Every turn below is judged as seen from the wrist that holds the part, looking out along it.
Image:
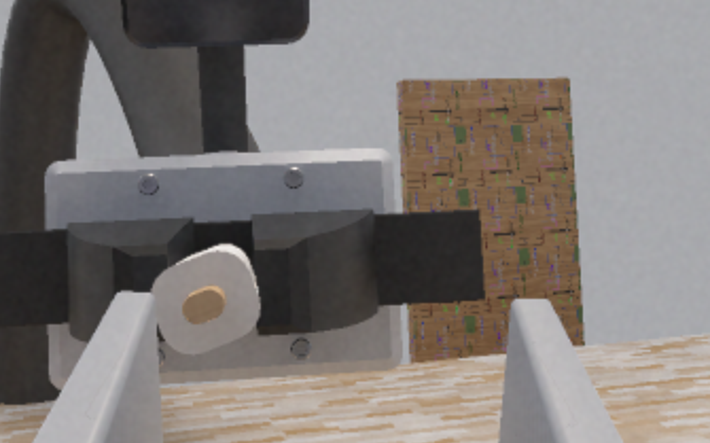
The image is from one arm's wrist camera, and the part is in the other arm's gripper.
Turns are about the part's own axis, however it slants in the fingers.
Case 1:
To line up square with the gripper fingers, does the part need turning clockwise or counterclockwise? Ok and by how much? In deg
19 degrees counterclockwise
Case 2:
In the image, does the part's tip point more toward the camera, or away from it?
Toward
